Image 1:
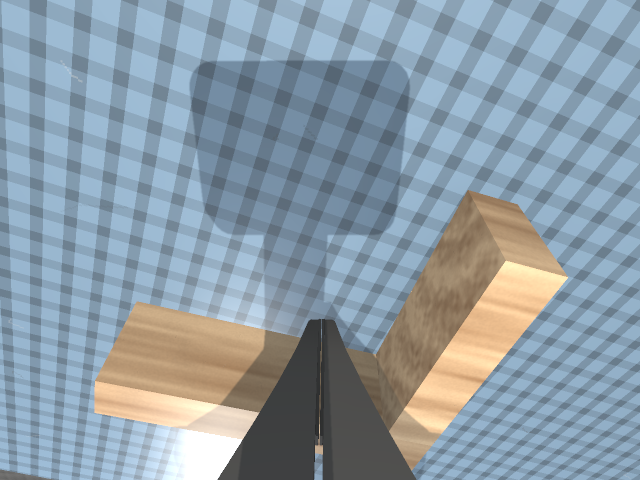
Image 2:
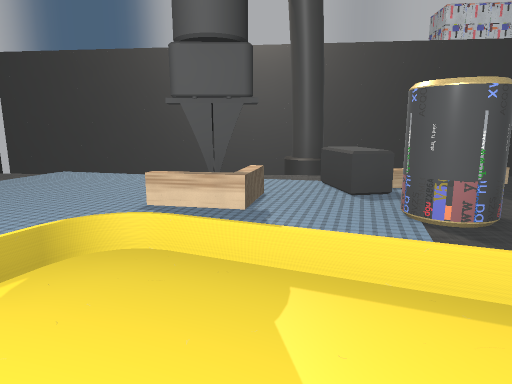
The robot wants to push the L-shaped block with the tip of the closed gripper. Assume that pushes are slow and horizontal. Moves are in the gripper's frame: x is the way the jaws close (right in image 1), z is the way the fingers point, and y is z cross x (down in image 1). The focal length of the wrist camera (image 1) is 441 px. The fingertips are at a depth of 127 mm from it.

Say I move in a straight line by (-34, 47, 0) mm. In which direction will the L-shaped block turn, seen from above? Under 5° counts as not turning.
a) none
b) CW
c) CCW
c

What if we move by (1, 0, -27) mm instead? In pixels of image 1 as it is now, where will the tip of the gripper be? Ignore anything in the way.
(323, 407)

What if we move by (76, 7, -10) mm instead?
(594, 374)
